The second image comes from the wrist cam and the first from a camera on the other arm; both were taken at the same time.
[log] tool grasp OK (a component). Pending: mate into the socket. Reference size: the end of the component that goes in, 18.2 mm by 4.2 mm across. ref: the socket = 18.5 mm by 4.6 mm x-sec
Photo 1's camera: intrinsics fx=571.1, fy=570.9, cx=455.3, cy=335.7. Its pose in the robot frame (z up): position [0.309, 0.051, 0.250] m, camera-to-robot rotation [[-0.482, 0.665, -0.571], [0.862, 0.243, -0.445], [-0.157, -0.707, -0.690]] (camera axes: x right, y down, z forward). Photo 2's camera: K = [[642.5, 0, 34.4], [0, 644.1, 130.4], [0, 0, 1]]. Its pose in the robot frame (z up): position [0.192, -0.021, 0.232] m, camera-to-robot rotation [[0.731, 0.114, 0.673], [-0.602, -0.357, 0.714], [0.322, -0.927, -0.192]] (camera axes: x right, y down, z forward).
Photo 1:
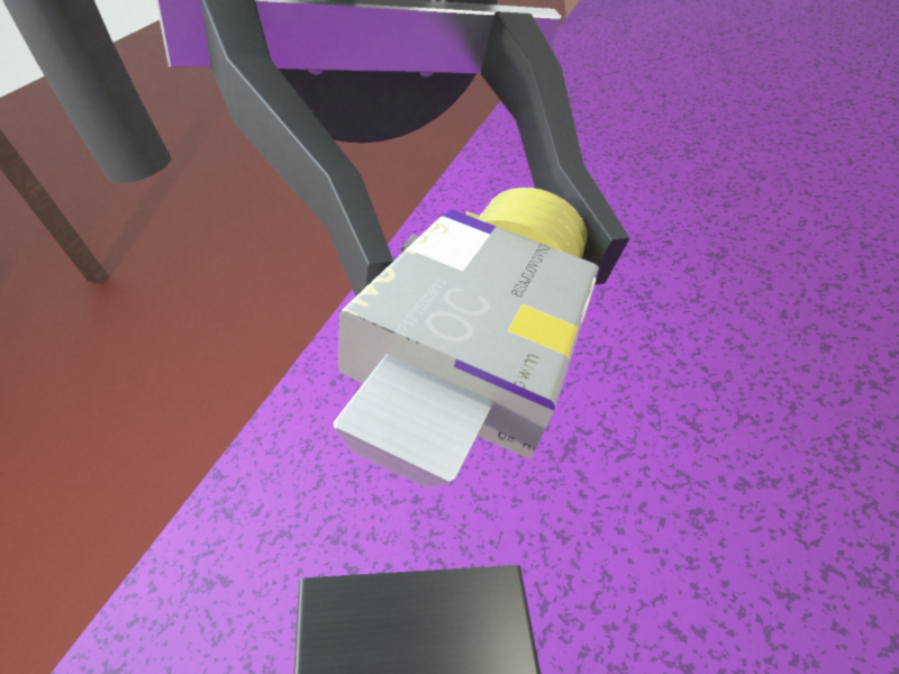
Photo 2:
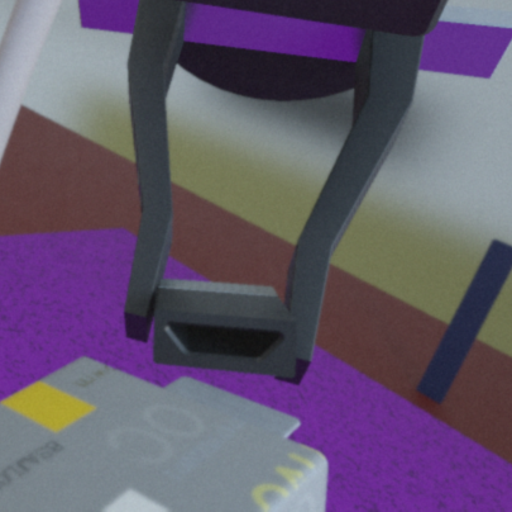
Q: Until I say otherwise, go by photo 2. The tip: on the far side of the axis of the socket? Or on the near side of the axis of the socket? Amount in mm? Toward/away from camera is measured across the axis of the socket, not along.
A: far side, 4 mm
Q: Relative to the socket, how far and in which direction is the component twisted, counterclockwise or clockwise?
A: It's twisted 2° clockwise.
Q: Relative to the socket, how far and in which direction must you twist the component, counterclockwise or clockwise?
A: Twist it 2° counterclockwise.
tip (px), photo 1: (389, 461)
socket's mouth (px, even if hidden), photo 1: (409, 585)
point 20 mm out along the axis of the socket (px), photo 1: (399, 428)
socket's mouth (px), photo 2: (223, 342)
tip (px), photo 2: (238, 409)
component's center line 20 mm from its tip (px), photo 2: (163, 467)
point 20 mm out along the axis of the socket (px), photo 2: (233, 387)
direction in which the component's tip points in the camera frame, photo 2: [0.69, -0.04, 0.73]
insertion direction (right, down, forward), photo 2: [0.21, 0.00, 0.98]
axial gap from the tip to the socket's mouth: 17 mm
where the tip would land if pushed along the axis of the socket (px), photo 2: (228, 367)
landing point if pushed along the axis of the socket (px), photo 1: (396, 597)
